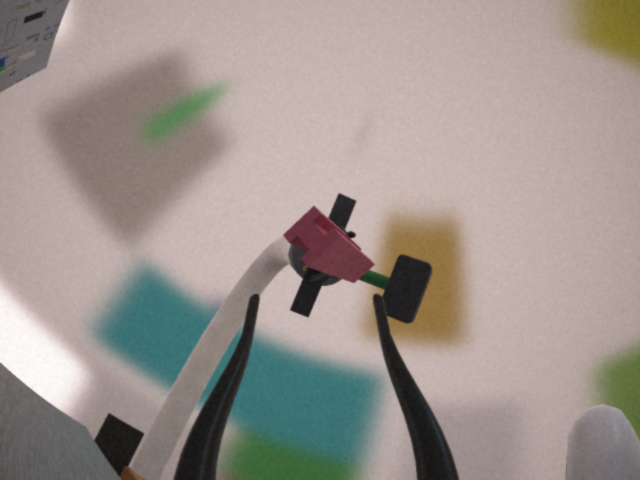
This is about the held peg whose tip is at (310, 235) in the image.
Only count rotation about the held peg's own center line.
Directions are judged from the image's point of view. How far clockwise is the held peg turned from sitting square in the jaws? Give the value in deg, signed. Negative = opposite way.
27

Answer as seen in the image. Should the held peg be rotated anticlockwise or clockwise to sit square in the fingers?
Anticlockwise

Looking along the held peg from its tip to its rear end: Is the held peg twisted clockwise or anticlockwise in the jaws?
Clockwise
